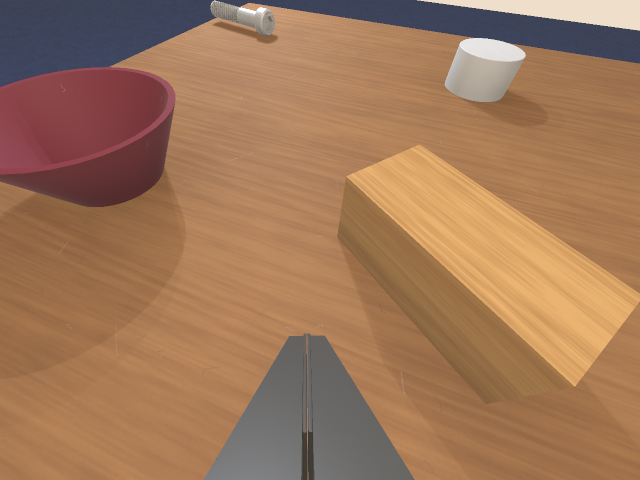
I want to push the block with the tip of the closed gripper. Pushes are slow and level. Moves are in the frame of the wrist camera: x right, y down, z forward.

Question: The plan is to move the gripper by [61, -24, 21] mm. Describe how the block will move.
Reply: It slides, and turns counterclockwise by about 20° (seen from above).

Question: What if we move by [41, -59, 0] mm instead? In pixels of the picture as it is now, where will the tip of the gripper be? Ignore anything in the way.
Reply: [431, 173]

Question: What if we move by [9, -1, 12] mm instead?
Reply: [331, 337]

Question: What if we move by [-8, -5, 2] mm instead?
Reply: [284, 335]

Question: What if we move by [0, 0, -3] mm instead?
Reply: [306, 358]

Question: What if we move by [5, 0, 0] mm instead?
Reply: [322, 353]
